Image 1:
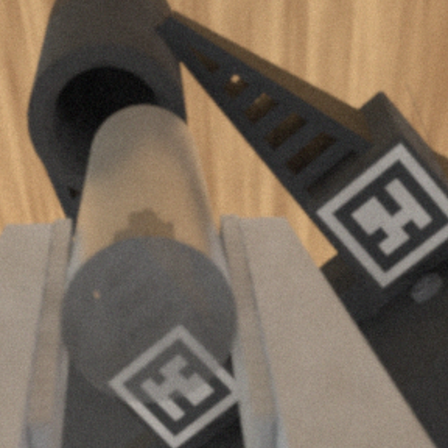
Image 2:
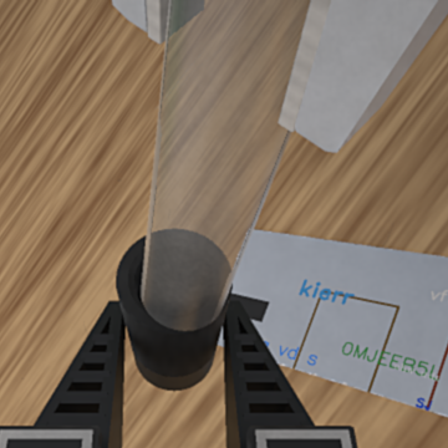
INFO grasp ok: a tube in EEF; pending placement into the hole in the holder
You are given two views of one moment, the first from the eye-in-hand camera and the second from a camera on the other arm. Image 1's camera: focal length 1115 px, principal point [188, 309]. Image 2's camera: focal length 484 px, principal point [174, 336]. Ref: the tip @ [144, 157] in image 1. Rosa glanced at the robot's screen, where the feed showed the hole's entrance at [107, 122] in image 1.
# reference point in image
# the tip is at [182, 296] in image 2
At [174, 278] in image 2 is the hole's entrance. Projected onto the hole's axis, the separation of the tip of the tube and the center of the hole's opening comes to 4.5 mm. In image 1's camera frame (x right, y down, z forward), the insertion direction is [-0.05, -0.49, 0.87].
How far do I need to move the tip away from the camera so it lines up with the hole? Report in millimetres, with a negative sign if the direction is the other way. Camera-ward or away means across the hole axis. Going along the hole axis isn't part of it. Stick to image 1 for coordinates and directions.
-3.2
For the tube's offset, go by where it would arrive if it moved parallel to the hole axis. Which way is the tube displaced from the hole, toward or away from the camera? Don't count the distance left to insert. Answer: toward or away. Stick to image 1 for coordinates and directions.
away
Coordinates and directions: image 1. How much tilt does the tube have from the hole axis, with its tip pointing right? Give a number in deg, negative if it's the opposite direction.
0
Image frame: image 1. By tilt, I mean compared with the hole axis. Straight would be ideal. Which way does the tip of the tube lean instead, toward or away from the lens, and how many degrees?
Away from the lens, 10°
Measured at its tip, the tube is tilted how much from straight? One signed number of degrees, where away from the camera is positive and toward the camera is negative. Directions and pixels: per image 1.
+10°
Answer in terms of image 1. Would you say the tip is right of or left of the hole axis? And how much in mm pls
right, 5.1 mm
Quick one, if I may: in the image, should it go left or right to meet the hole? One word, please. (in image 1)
left
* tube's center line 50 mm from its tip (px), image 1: [147, 269]
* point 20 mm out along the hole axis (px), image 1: [104, 179]
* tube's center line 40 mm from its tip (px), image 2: [231, 91]
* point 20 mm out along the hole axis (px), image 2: [174, 217]
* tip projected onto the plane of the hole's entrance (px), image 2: [181, 306]
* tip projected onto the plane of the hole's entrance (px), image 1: [144, 145]
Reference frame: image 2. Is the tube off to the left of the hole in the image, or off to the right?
It's off to the right.
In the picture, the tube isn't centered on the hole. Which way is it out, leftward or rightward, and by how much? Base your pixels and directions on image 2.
Rightward, 1.5 mm
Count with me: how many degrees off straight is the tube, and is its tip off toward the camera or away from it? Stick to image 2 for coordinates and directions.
7 degrees, toward the camera.
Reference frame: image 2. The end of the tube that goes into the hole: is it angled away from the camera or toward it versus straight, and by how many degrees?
Toward the camera, 7°
